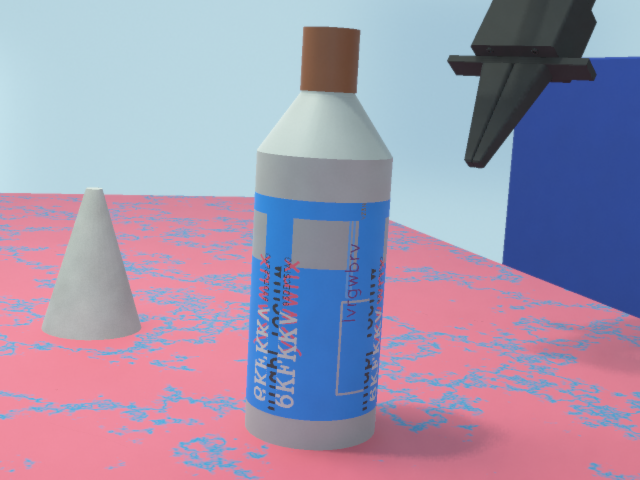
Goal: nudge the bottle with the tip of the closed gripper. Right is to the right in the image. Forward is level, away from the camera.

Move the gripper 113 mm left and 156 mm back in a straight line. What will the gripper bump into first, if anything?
The bottle
